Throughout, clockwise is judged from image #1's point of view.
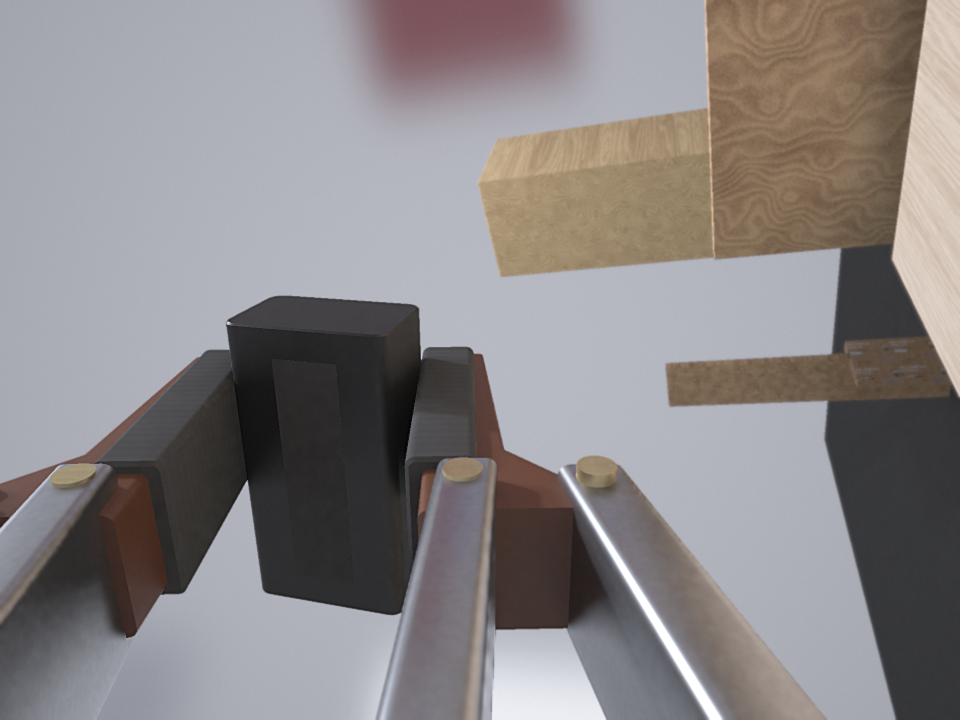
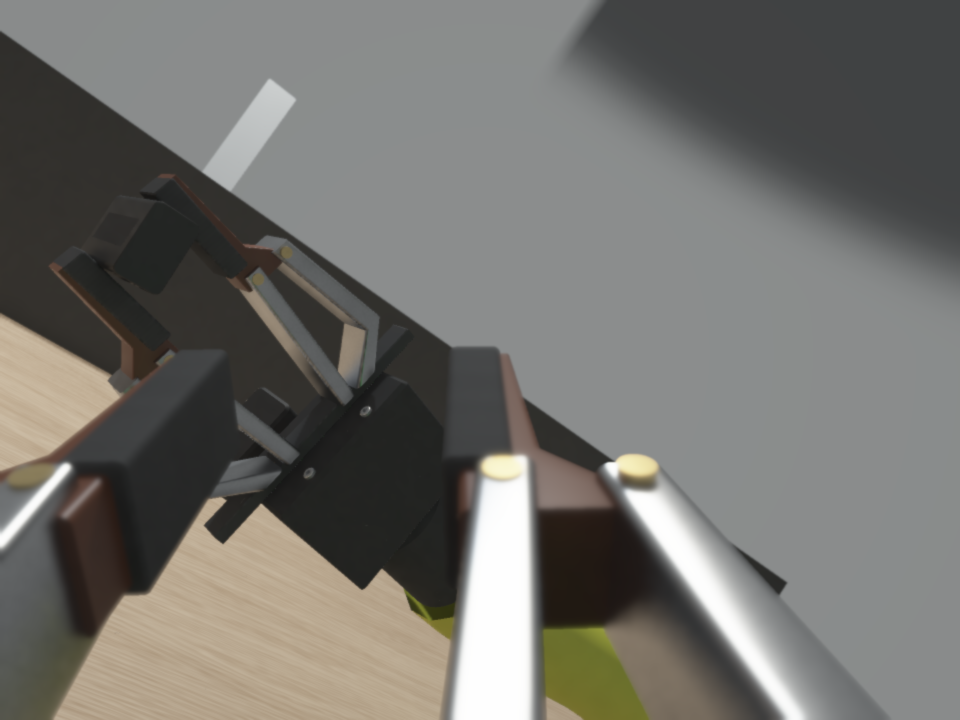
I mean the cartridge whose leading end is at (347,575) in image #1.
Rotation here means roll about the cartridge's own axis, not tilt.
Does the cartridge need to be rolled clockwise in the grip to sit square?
no
